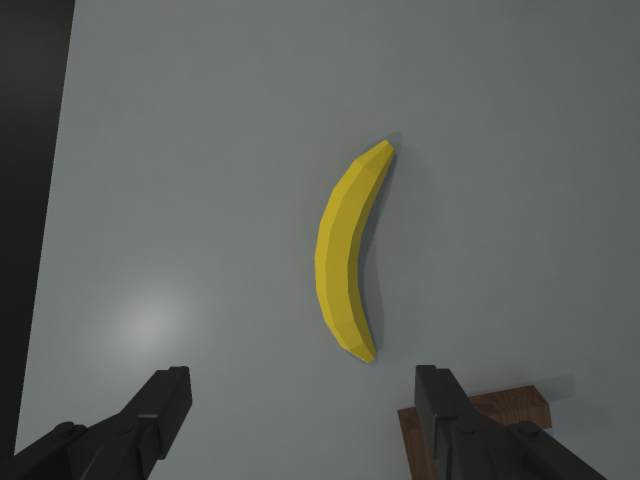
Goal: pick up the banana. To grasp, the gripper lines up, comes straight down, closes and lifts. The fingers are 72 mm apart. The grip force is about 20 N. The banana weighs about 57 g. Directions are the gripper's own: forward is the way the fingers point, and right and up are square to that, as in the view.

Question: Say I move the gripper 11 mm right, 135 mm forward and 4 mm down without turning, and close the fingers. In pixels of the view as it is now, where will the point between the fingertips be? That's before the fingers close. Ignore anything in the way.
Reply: [333, 268]

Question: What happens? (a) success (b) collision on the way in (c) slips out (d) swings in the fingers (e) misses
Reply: e

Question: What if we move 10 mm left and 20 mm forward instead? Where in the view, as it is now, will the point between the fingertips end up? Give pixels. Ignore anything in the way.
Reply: [278, 353]

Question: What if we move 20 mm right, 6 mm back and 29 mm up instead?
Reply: [366, 306]

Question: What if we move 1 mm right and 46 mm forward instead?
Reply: [311, 323]

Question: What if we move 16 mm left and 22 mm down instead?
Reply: [256, 442]

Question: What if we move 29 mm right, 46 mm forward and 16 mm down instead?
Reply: [376, 358]

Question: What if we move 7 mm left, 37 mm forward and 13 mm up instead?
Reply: [288, 303]

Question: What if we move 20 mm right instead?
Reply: [363, 384]

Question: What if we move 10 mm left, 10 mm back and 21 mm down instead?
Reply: [270, 461]
